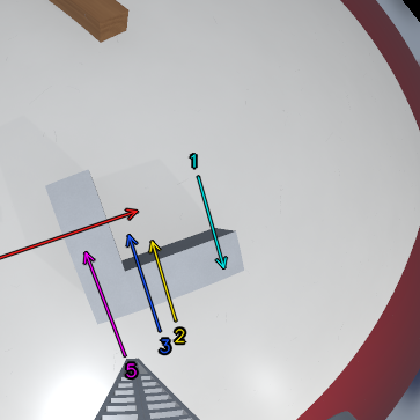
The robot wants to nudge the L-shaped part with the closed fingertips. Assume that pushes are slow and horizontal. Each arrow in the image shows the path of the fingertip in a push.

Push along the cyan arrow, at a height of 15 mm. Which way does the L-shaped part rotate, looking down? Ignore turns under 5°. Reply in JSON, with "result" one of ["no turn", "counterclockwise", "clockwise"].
{"result": "clockwise"}
